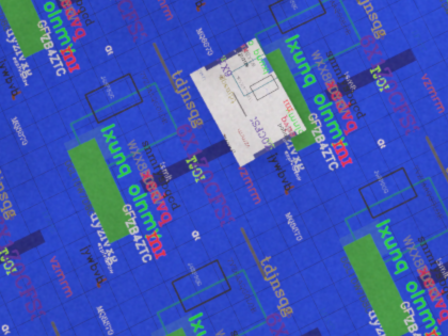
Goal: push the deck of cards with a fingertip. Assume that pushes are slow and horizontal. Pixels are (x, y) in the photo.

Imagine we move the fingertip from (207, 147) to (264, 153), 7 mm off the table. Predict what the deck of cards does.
It slides, and turns counterclockwise by about 30° (seen from above).

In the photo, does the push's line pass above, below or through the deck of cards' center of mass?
Below it

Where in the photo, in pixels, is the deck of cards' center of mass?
(249, 102)

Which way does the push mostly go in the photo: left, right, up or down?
right
